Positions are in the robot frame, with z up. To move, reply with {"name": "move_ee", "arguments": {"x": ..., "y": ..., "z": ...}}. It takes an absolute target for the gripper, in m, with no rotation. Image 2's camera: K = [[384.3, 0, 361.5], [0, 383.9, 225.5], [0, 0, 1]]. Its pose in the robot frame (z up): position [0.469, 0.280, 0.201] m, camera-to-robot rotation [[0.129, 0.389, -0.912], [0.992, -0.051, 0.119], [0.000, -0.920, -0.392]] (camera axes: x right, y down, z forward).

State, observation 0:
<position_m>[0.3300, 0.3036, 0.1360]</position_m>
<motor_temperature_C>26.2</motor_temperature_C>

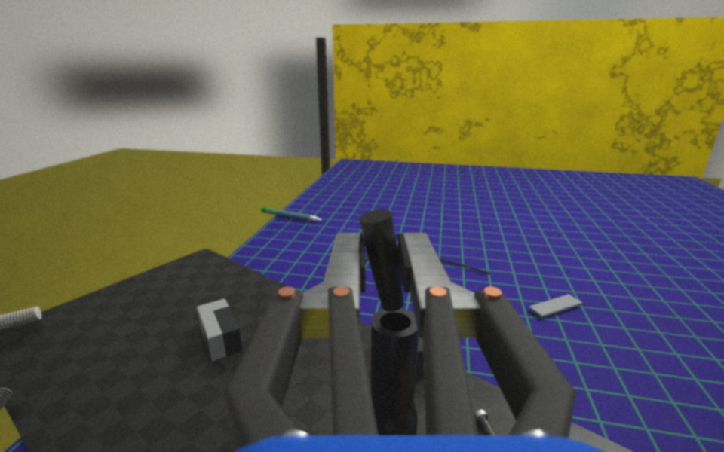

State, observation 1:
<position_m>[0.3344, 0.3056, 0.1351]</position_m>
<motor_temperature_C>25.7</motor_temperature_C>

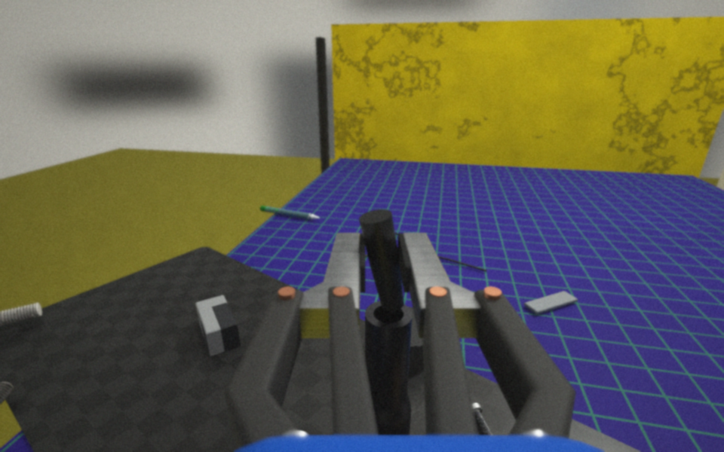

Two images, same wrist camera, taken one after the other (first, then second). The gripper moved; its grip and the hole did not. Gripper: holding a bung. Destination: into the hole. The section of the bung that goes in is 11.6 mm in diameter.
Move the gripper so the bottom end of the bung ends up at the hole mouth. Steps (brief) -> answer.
Now at [0.3344, 0.3056, 0.1351]
Move by [0.0001, -0.0017, -0.0042]
x: 0.3344 + 0.0001 = 0.3345
y: 0.3056 - 0.0017 = 0.3039
z: 0.1351 - 0.0042 = 0.1309
Answer: {"name": "move_ee", "arguments": {"x": 0.3345, "y": 0.3039, "z": 0.1309}}
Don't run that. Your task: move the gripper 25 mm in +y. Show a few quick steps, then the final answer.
Now at [0.3344, 0.3056, 0.1351]
Move by [0.0000, 0.0250, 0.0000]
x: 0.3344 + 0.0000 = 0.3344
y: 0.3056 + 0.0250 = 0.3306
z: 0.1351 + 0.0000 = 0.1351
Answer: {"name": "move_ee", "arguments": {"x": 0.3344, "y": 0.3306, "z": 0.1351}}
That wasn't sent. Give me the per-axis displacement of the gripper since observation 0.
[0.0044, 0.0020, -0.0009]
